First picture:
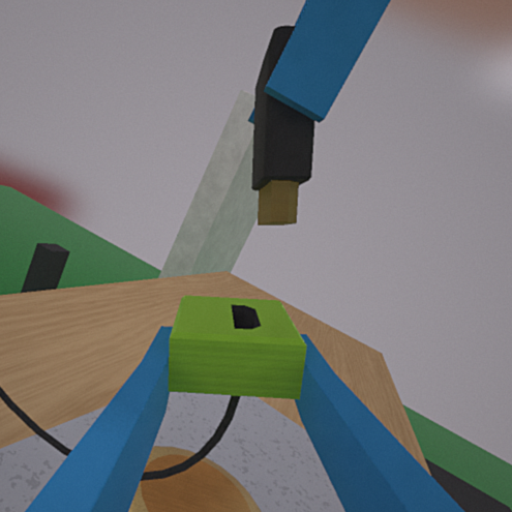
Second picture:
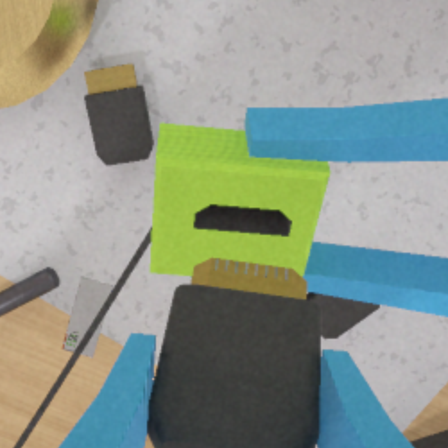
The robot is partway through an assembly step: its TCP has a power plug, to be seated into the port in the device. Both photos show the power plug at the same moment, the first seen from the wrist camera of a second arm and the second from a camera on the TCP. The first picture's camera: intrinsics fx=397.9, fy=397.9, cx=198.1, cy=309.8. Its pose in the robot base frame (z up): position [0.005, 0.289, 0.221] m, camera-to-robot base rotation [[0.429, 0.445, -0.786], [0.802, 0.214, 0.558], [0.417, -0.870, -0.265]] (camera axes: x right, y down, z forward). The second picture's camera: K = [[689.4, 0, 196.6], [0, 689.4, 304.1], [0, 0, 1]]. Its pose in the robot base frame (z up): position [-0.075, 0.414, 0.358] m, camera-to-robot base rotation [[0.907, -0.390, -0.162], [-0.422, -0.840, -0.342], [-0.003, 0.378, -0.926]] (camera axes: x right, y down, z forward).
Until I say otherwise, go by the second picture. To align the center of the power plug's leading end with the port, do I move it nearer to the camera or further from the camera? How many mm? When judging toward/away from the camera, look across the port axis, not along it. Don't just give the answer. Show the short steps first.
The second picture: tip at (250, 275), port at (243, 220)
The first picture: tip at (276, 224), port at (245, 316)
Let g be the gap along the axis, d the offset away from the second picture's camera, and s the offset to the right in the second picture
s ≈ 1.0 mm
In the second picture it looks 11.6 mm out along the axis: 0.6 g + 0.8 d = 11.6
In the first picture it looks 26.8 mm out along the axis: 0.95 g - 0.08 d - 0.29 s = 26.8
Solving: g = 28.0 mm, d = -6.5 mm
Answer: 6.5 mm further
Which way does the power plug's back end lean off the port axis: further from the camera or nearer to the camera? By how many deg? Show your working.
If it were straight, the power plug would be seen about 42° from end-on
It's seen about 43° from end-on
Its back end leans 43 - 42 = 1° further from the camera, so its tip points nearer to the camera
Answer: 1° further
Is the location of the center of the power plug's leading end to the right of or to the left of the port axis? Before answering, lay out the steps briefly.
Tip at (250, 275), port at (243, 220)
Gap along the axis ≈ 27.8 mm
Pushed straight in, it lands at (246, 198)
Its miss has a component of 4.1 px to the right
Scale that way ≈ 4.13 px/mm
Offset = 4.1 / 4.13 = 1.0 mm
Answer: Right
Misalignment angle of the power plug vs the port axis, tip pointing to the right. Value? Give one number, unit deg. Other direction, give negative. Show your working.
Tip at (250, 275)
30 mm back along its center line: (236, 388)
If it were straight, that would be at (255, 386)
The difference has a component of 19.4 px to the left
At about 5.57 px/mm, that's 19.4 / 5.57 = 3.5 mm
Its back end leans asin(3.5 / 30) = 7° that way, so its tip points to the right
Answer: 7
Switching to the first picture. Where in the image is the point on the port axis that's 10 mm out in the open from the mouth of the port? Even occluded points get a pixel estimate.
(248, 284)
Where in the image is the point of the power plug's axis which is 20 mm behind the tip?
(279, 150)
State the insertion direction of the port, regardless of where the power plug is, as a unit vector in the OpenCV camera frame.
[-0.05, 0.96, 0.29]
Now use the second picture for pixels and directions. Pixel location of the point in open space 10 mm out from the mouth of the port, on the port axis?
(244, 245)
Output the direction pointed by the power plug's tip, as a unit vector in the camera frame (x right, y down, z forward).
[0.14, -0.71, 0.69]
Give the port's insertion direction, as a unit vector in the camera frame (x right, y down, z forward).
[0.02, -0.70, 0.72]
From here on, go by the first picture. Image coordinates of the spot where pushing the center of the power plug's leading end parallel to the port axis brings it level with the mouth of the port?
(266, 317)
